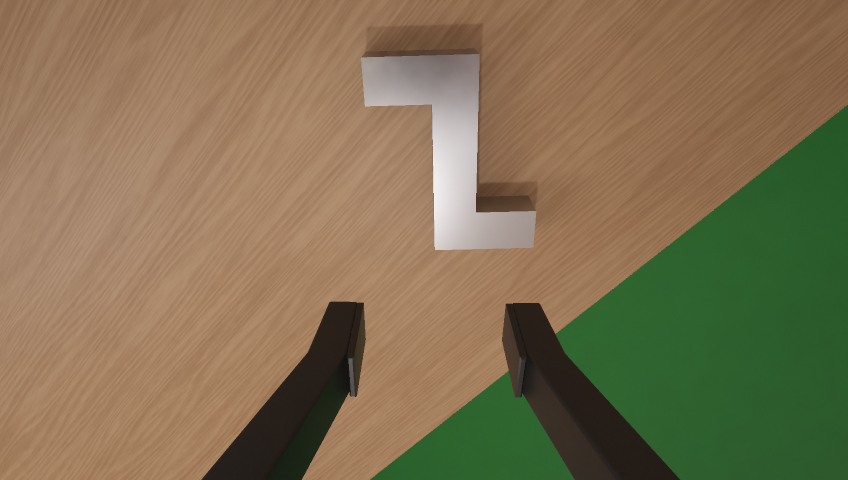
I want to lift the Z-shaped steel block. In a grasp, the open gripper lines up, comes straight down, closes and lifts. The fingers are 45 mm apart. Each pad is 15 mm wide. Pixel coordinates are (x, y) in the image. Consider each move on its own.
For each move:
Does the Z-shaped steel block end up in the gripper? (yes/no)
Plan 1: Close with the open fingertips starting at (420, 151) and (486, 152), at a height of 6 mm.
yes
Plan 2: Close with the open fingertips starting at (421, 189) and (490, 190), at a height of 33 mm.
no
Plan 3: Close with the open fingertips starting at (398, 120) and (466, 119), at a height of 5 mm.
no
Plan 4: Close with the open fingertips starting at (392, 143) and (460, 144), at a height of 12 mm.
no
